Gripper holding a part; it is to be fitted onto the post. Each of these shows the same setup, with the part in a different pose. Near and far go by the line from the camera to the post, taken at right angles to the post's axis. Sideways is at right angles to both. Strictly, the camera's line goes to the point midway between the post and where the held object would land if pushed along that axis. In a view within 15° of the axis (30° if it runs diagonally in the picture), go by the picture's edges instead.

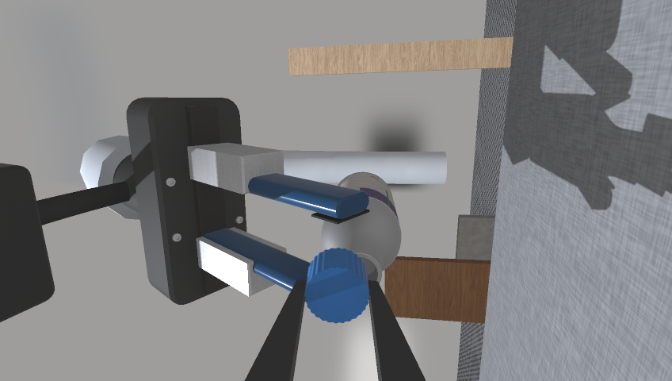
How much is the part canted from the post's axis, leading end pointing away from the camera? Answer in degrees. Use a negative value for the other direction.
-4
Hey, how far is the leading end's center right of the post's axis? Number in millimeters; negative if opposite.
-8.1
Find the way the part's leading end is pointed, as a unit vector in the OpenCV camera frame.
[0.01, -0.31, 0.95]

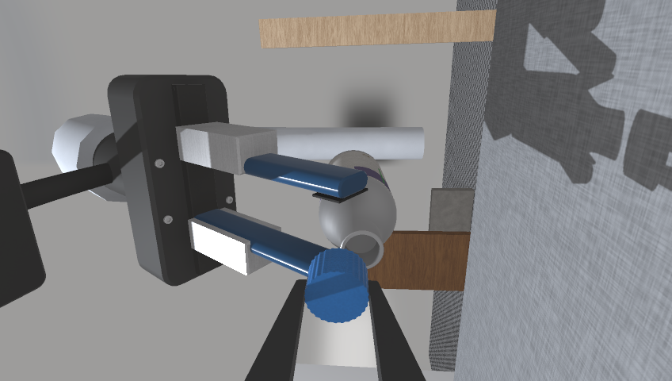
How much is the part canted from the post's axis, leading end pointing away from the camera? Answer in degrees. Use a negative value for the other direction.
-5
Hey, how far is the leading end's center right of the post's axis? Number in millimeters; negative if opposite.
-9.6
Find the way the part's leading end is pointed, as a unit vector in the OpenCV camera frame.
[0.05, -0.40, 0.91]

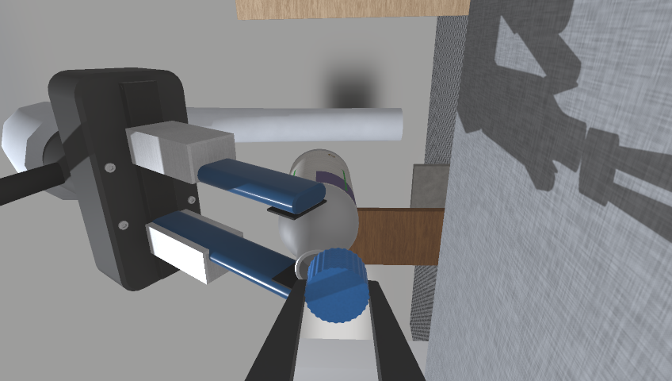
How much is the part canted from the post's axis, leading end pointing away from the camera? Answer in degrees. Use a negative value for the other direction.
4
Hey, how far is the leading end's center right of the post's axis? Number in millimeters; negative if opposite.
7.3
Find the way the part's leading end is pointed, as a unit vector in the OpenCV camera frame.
[0.01, -0.31, 0.95]

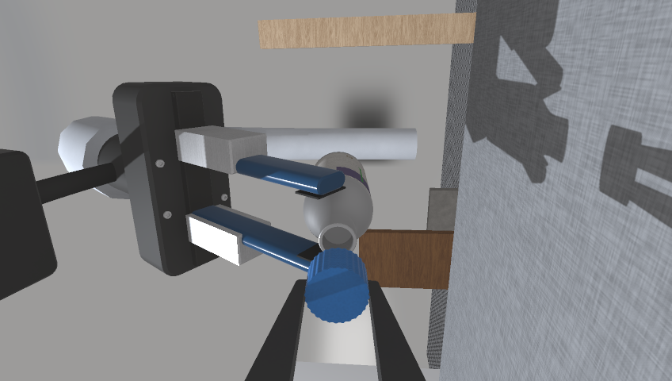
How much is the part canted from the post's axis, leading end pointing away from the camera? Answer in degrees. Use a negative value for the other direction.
0
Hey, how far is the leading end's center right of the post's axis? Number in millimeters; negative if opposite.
0.0
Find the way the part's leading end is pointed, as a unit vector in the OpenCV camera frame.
[0.01, -0.31, 0.95]

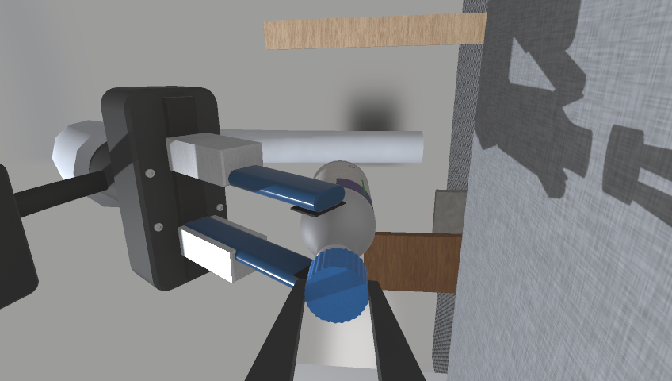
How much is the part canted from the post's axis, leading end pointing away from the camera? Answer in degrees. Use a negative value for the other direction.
1
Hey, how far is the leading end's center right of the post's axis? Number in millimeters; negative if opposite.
1.1
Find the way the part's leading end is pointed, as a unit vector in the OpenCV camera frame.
[0.05, -0.29, 0.96]

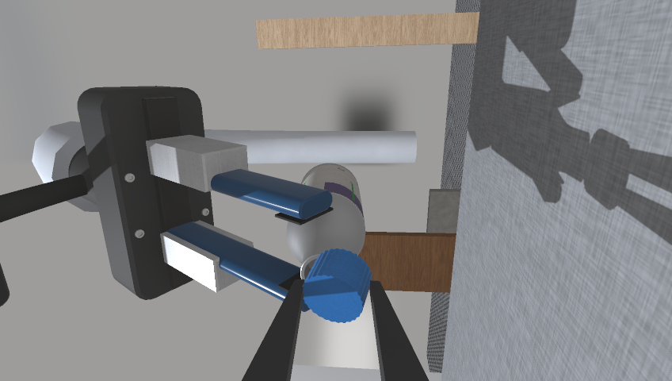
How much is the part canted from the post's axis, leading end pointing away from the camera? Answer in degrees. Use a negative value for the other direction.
-13
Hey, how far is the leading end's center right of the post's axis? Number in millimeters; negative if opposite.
7.8
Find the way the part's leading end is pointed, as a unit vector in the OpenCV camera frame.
[0.30, -0.49, 0.82]

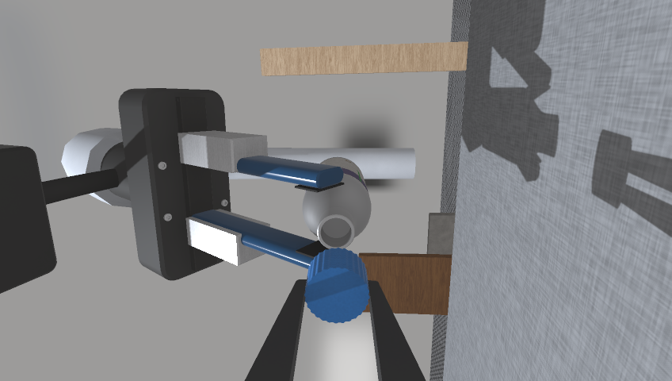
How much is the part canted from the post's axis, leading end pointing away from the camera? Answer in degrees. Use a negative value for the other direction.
-4
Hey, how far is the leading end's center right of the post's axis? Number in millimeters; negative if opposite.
0.8
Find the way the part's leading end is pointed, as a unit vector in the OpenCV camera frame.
[0.01, -0.31, 0.95]

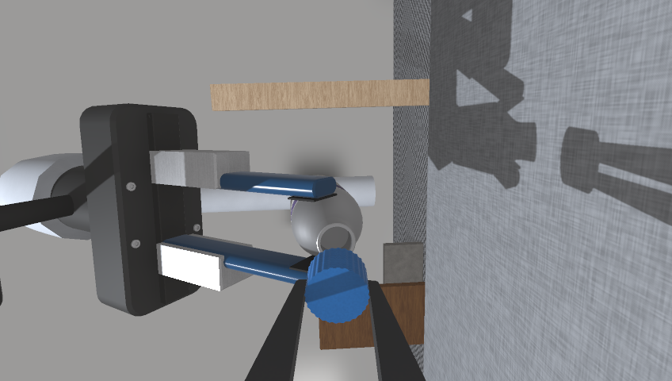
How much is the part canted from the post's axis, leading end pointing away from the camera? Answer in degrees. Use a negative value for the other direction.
-6
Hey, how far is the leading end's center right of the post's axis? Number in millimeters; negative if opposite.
-4.5
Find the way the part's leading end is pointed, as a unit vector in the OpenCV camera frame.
[0.01, -0.31, 0.95]
